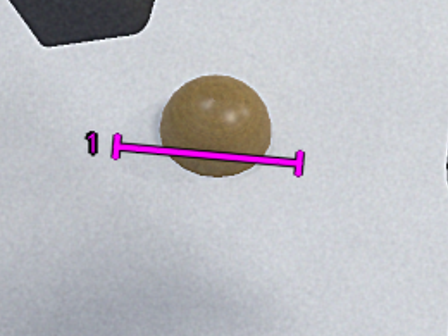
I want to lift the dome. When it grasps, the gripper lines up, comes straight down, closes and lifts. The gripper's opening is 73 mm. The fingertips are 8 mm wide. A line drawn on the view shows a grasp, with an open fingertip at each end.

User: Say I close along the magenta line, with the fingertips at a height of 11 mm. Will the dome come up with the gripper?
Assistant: No
